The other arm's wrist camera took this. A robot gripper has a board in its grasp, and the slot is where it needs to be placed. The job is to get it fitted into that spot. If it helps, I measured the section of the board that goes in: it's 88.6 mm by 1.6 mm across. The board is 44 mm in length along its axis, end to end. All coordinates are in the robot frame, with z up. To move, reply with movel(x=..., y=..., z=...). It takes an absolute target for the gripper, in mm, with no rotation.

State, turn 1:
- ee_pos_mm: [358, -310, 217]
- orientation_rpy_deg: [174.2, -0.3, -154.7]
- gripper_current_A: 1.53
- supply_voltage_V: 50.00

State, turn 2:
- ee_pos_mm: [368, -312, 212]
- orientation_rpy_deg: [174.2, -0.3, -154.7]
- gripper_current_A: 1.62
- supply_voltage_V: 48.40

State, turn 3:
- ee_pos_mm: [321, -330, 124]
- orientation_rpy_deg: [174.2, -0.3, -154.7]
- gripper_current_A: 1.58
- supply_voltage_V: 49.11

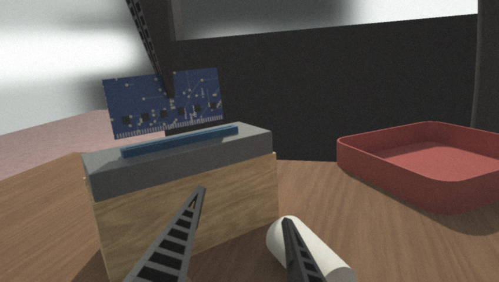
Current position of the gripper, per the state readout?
[321, -330, 124]
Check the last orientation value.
[174.2, -0.3, -154.7]
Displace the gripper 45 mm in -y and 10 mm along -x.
movel(x=311, y=-375, z=124)
